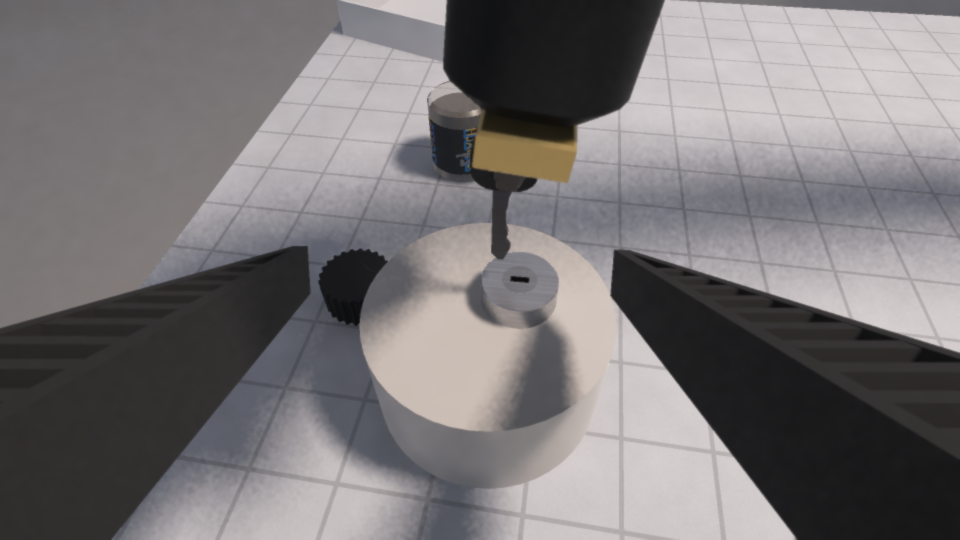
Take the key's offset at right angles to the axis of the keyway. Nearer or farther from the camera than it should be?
farther
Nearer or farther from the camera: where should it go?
nearer
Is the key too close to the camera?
No.
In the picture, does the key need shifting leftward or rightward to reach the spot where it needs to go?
It needs shifting rightward.
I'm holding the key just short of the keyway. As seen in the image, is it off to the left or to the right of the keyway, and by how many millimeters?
To the left, 6.9 mm
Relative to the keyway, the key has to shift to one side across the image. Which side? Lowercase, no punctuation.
right
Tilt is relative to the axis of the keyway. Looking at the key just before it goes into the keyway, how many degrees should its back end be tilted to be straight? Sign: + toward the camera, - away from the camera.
-3°
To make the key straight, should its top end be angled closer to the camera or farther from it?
It should be angled farther from the camera.
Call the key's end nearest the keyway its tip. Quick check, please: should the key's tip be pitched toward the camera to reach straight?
Yes
